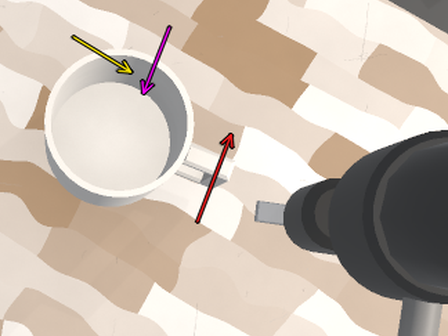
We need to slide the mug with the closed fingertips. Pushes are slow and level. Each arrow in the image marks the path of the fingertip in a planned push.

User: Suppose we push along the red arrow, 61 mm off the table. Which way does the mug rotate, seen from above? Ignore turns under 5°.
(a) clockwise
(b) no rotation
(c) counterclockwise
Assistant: c
